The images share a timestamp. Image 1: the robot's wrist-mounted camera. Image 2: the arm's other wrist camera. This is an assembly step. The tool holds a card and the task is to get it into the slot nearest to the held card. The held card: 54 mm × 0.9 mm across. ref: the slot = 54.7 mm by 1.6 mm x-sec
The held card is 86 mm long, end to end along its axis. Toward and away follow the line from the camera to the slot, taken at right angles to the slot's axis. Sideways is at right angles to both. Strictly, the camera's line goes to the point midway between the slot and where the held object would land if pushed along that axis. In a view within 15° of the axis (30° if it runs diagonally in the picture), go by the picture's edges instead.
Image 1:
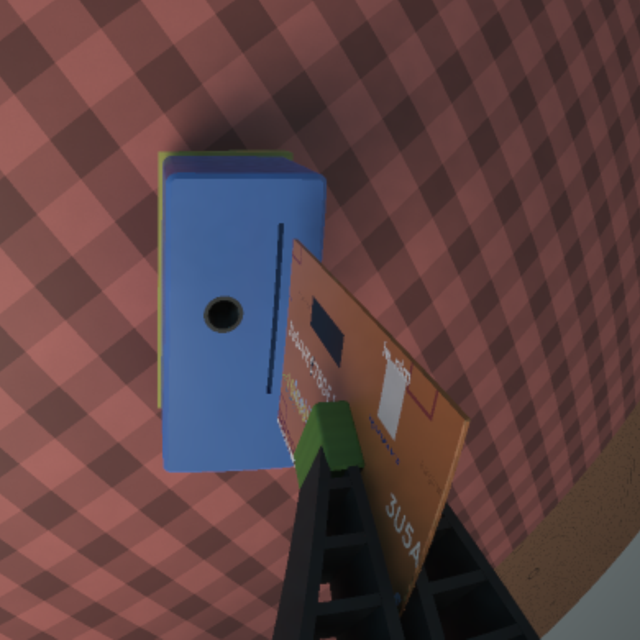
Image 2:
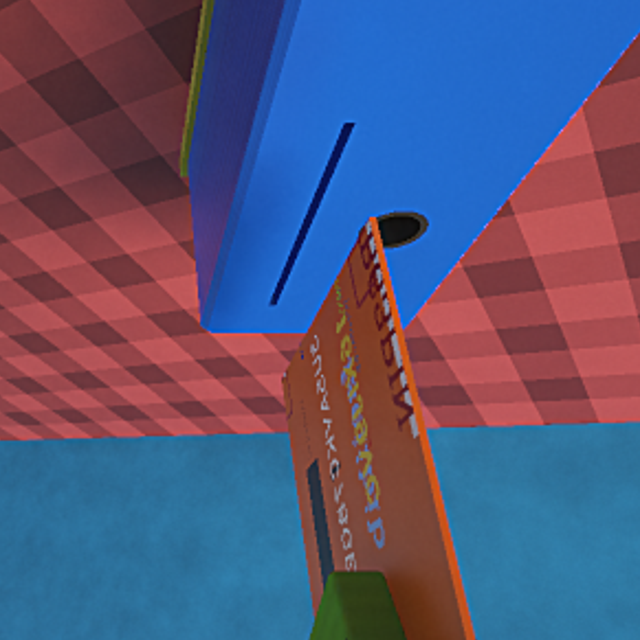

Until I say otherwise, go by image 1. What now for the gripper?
It's lined up and straight, so slide it straight in.
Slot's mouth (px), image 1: (275,313)
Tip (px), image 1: (287,335)
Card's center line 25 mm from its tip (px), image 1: (311,380)
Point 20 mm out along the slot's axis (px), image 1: (291,341)
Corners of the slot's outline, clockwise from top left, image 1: (278,225), (283,225), (271,391), (266,391)
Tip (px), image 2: (319,312)
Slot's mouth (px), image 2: (303,230)
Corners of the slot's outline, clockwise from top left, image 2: (342,126), (353,126), (276,304), (268,304)
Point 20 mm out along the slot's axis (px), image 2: (321,332)
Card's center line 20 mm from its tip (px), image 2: (339,429)
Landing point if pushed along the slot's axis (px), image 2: (305,231)
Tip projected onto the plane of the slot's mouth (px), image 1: (274,313)
